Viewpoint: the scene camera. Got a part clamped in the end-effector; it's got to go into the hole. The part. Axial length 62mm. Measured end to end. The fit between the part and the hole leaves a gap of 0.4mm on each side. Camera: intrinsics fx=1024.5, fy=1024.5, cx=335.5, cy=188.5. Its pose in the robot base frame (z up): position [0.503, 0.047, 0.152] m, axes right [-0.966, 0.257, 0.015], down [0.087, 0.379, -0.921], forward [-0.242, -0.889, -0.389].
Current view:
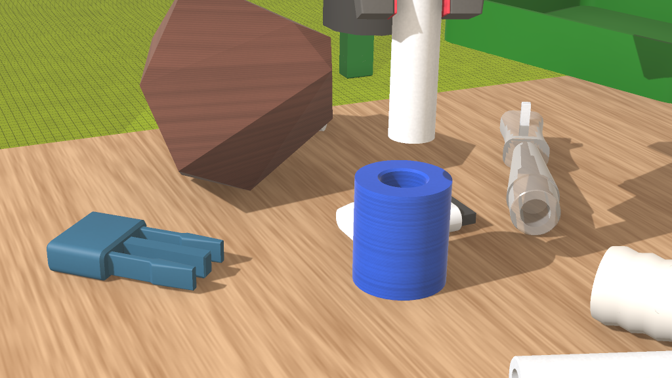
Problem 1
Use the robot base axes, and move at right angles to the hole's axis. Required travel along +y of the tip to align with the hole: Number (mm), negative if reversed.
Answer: -6.8
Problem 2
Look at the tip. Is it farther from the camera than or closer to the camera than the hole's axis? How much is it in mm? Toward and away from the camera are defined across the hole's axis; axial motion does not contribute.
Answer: 6.6 mm closer
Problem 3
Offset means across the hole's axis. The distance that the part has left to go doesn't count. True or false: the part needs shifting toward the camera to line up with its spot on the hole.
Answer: False
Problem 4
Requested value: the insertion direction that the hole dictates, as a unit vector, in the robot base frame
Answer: [0.00, 0.00, -1.00]
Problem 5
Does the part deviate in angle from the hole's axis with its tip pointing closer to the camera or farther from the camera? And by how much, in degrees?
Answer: 1° closer
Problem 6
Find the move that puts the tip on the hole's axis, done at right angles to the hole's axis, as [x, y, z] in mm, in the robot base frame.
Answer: [-0.5, -6.8, 0.0]
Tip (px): (411, 136)
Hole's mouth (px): (403, 177)
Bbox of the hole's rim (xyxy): [380, 168, 426, 186]
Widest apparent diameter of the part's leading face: 46 px
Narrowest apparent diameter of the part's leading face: 15 px
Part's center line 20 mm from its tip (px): (414, 69)
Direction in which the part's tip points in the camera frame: [-0.02, 0.93, 0.37]
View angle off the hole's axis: 68°
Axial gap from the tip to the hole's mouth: 15.9 mm
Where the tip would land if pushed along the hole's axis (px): (409, 186)
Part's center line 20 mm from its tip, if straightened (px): (414, 70)
